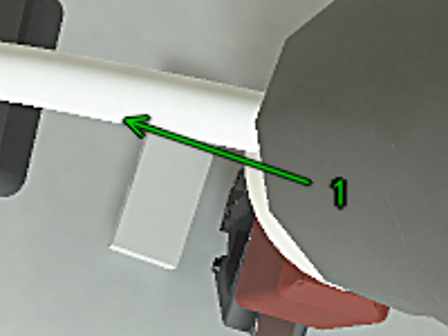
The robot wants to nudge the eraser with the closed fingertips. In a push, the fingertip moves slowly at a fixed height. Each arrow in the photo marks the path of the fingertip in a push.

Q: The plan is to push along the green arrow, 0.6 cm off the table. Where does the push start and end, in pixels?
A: From [308, 182] to [127, 120]

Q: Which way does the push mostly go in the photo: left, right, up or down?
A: left

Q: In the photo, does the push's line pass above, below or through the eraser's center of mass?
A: Above it

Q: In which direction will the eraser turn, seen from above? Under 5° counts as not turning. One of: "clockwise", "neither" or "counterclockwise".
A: counterclockwise
